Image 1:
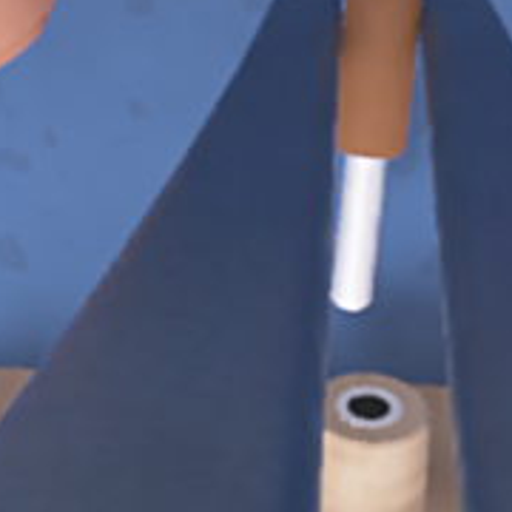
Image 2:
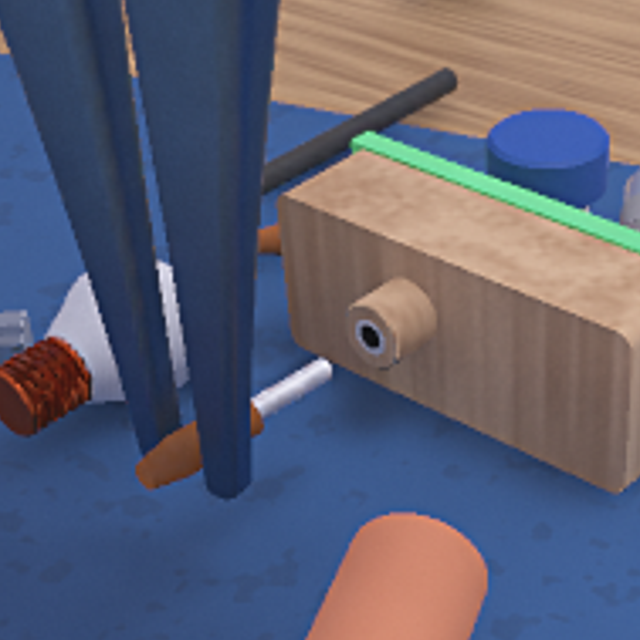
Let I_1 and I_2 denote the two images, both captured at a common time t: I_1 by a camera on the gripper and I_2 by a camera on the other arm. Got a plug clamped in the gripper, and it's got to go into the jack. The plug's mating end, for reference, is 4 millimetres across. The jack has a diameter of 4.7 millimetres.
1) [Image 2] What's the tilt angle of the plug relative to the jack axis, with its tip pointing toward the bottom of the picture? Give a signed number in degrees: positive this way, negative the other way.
2
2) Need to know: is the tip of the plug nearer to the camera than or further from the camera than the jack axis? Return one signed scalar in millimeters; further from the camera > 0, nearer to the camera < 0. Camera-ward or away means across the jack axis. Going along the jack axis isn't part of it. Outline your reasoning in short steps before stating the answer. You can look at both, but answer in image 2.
Image 2: tip at (326, 367), jack at (370, 337)
Image 1: tip at (350, 302), jack at (368, 407)
Let g be the gap along the axis, d the offset away from image 2's camera, and s the offset downward in image 2
s ≈ 0.3 mm
In image 2 it looks 9.1 mm out along the axis: 0.8 g + 0.6 d = 9.1
In image 1 it looks -2.4 mm across the axis (right is positive): 0.69 d - 0.72 s = -2.4
Solving: g = 13.7 mm, d = -3.2 mm
=> -3.2
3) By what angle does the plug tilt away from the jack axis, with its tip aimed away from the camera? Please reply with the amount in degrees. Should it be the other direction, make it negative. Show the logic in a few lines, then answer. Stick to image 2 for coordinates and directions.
Tip at (326, 367)
30 mm back along its center line: (193, 447)
If it were straight, that would be at (200, 452)
The difference has a component of 3.8 px further from the camera
At about 3.08 px/mm, that's 3.8 / 3.08 = 1.2 mm
Its tail end leans asin(1.2 / 30) = 2° that way, so its tip points nearer to the camera
=> -2
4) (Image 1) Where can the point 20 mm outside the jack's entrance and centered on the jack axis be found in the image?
(377, 239)
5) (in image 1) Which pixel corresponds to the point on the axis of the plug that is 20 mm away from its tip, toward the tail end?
(369, 124)
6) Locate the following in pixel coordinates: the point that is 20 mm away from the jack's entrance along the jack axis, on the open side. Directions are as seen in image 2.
(292, 388)
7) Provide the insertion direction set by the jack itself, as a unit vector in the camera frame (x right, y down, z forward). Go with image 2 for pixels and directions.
[0.63, -0.54, 0.56]
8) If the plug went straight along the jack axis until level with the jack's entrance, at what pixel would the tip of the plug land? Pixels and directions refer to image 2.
(380, 332)
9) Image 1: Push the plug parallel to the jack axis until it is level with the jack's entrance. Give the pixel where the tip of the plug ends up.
(345, 417)
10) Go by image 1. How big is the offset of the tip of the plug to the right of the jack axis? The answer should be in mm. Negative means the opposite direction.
-2.4
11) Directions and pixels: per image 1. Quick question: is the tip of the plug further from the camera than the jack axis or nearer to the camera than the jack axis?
nearer
